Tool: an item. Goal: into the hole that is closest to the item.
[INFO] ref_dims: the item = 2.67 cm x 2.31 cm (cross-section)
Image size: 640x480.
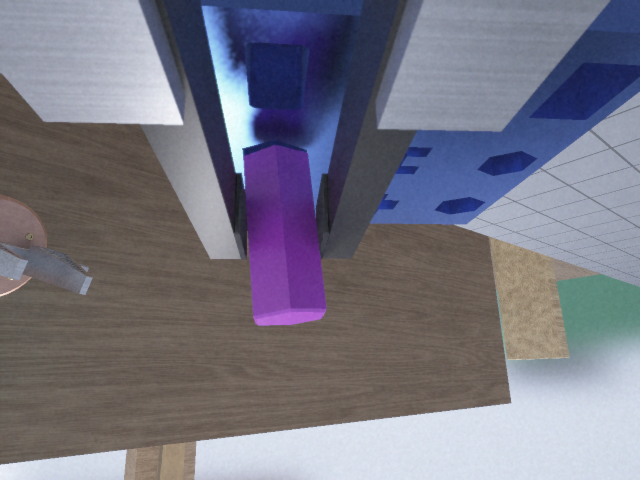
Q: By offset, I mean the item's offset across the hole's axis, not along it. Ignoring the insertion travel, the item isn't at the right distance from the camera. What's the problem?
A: It's too close to the camera.
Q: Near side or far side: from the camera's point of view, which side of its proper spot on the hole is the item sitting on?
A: Near side
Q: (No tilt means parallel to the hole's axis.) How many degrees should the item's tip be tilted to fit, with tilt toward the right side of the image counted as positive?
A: 5°
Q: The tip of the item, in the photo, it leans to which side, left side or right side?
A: left
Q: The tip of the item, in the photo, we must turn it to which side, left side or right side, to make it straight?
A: right
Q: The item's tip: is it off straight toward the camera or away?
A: Away, by 3°.
